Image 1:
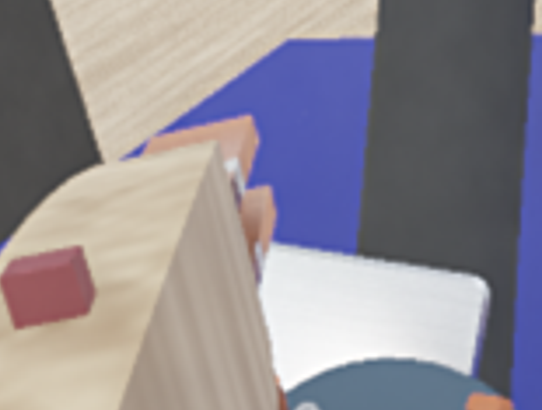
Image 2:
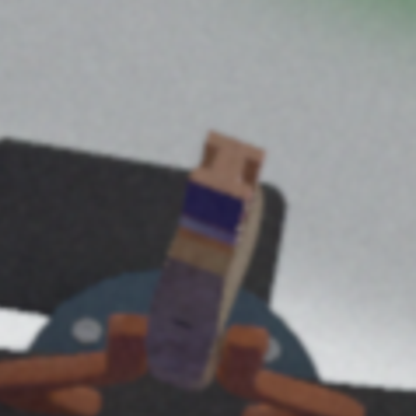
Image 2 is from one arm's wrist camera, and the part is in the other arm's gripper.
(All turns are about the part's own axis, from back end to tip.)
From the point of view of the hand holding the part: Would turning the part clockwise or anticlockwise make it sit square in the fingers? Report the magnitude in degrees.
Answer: Clockwise, 16 degrees
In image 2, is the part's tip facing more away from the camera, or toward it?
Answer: Toward
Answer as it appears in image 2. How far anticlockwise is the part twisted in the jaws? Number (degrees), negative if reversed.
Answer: -16
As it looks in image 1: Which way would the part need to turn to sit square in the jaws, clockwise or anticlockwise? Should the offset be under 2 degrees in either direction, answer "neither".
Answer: Clockwise
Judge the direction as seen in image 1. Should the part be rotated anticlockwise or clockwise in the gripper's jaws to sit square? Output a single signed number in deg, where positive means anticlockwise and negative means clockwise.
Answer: -16
